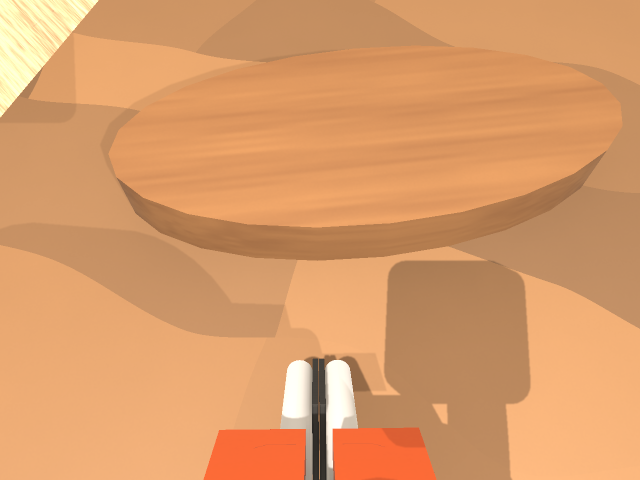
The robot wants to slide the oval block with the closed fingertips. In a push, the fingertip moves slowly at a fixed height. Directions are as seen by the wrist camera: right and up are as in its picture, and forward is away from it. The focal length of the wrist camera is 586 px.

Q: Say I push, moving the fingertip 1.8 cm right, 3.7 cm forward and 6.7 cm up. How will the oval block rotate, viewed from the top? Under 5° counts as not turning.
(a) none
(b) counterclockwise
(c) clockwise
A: a

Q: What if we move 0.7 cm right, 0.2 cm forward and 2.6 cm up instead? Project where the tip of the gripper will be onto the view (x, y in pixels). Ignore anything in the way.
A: [343, 300]

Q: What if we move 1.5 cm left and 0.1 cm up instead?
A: [267, 387]

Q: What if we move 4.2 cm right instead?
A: [465, 392]
